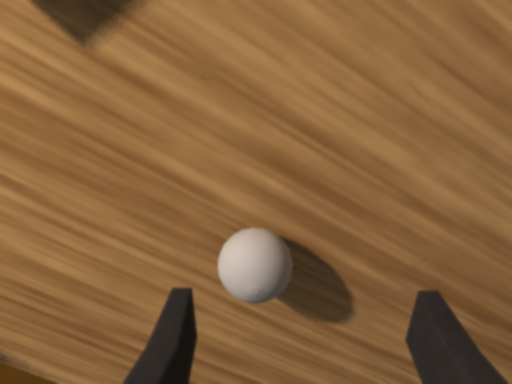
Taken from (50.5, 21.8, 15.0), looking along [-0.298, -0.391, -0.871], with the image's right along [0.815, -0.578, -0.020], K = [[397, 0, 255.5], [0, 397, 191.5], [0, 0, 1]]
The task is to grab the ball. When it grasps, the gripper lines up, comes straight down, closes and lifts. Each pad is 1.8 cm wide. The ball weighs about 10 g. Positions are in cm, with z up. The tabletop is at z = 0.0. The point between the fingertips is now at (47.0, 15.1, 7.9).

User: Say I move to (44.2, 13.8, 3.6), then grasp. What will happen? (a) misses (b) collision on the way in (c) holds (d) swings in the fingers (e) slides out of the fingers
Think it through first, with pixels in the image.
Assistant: Open fingertips: (176, 277) and (319, 279)
Their height above the table: 3.6 cm
Way in: clear.
Between the pads: nothing. They close 0.4 cm short of it.
Answer: a

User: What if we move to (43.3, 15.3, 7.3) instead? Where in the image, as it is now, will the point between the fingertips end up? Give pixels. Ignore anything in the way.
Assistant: (189, 345)

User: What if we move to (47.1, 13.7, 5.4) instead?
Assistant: (324, 279)

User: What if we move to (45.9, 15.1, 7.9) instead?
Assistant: (266, 332)
